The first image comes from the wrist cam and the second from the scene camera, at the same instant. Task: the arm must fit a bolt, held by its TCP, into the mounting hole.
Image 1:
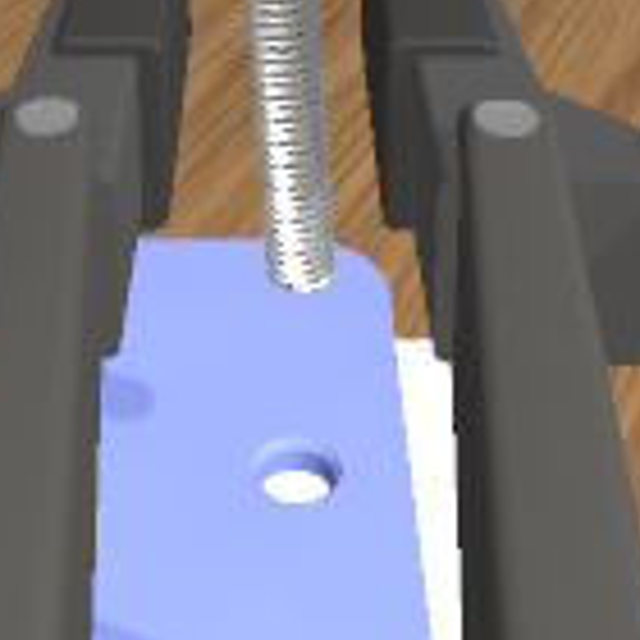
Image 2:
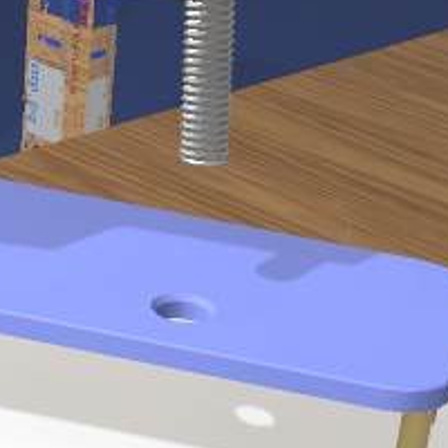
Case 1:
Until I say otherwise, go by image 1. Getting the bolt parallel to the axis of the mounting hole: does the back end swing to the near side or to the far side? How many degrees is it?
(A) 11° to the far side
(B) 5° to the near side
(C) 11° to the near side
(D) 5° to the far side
D

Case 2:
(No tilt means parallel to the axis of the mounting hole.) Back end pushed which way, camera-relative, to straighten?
Away from the camera.

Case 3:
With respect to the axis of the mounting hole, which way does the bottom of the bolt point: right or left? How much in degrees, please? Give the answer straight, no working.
Right, 3°

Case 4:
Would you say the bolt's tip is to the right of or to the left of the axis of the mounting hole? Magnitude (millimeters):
Right, 0.5 mm

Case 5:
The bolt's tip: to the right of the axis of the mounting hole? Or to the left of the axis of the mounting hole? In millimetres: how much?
Right, 0.5 mm
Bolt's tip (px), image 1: (301, 270)
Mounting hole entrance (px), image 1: (295, 468)
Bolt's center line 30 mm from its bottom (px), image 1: (285, 42)
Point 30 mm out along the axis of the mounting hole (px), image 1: (296, 249)
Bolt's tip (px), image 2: (204, 159)
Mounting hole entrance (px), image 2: (183, 307)
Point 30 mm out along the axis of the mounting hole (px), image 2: (201, 137)
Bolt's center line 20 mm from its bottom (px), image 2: (208, 33)
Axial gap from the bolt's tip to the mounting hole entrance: 26.6 mm
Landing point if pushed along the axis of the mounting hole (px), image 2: (188, 310)
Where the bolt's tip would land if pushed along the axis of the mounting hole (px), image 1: (300, 463)
